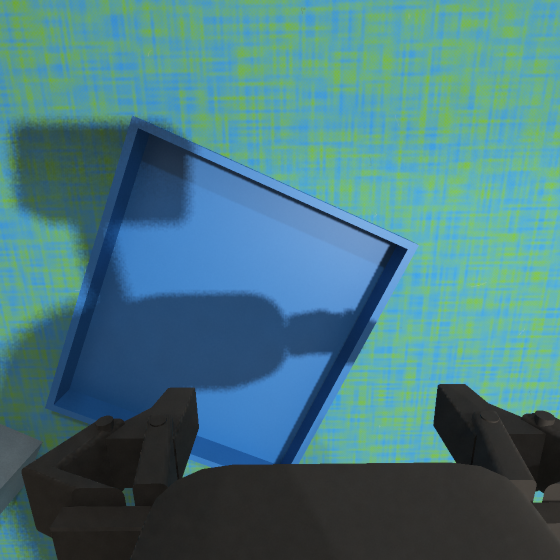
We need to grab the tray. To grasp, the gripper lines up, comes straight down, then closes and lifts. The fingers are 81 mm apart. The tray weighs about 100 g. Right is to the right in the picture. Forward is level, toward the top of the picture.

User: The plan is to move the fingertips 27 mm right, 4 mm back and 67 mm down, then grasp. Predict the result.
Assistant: The fingers miss it, and close on air.
